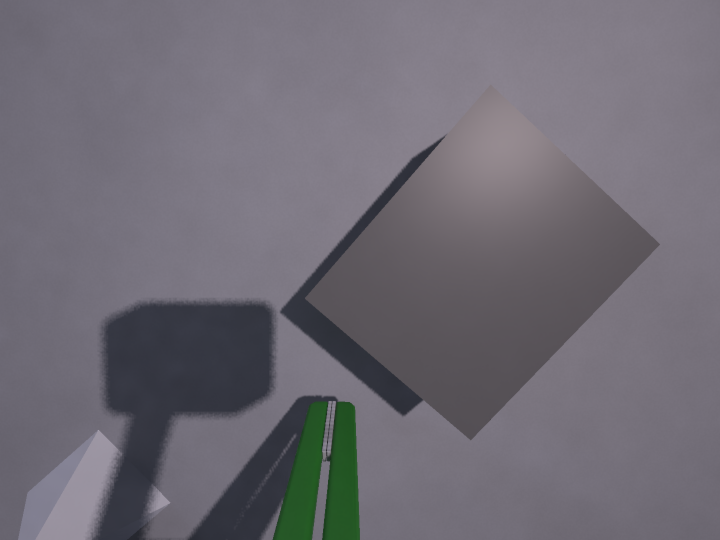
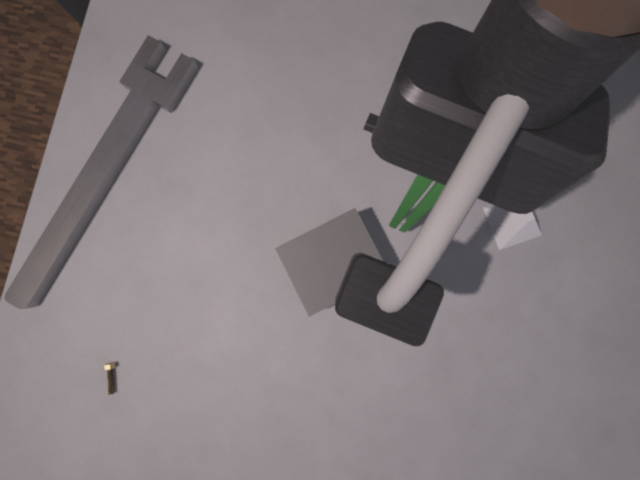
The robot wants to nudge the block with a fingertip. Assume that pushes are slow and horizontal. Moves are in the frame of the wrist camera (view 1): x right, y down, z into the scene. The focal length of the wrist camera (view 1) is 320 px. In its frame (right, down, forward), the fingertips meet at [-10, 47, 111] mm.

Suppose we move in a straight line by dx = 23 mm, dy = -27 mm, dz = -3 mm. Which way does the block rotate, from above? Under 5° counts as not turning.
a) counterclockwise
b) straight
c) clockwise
b

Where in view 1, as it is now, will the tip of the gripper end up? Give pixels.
[399, 328]
